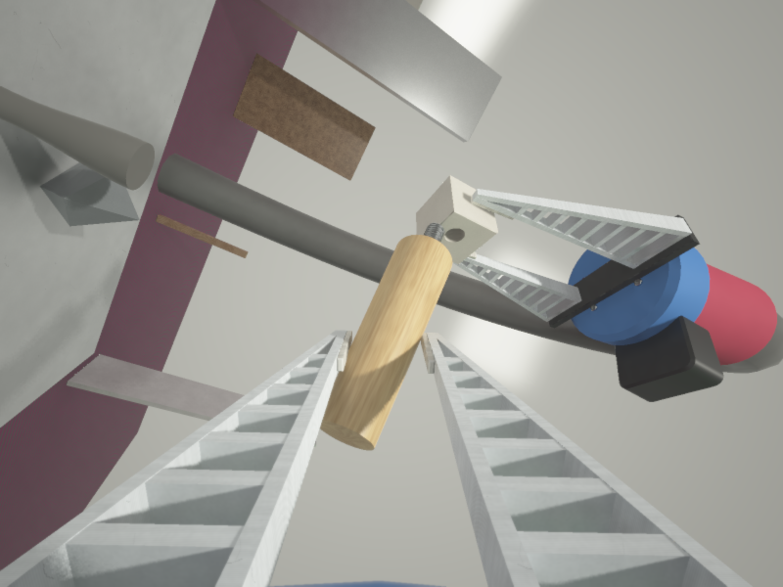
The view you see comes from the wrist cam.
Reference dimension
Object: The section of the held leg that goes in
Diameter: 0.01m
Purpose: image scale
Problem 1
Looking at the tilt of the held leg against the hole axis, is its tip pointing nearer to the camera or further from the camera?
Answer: Further
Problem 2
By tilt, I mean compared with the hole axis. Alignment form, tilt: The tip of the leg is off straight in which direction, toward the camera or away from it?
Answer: The tip is off straight by 10° away from the camera.
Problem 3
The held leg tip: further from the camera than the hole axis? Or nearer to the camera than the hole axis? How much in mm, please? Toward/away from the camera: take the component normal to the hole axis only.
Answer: Nearer, 10.7 mm
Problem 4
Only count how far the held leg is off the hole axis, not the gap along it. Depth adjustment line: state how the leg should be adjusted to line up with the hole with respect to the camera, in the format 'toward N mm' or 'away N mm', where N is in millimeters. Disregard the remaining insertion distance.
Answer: away 10.7 mm
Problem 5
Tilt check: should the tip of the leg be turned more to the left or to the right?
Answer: left
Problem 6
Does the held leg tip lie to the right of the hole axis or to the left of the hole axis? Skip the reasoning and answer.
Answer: Left
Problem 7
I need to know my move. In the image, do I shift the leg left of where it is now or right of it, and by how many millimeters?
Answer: Right of it, 9.9 mm
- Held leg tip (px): (435, 229)
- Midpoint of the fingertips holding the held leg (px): (386, 336)
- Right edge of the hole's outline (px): (465, 234)
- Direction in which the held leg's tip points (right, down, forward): [0.35, -0.73, 0.59]
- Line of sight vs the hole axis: 48 deg
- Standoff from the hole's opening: 4.0 mm
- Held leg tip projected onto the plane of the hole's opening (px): (435, 224)
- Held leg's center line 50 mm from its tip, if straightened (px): (442, 309)
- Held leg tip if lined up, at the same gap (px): (455, 240)
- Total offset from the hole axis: 14.5 mm
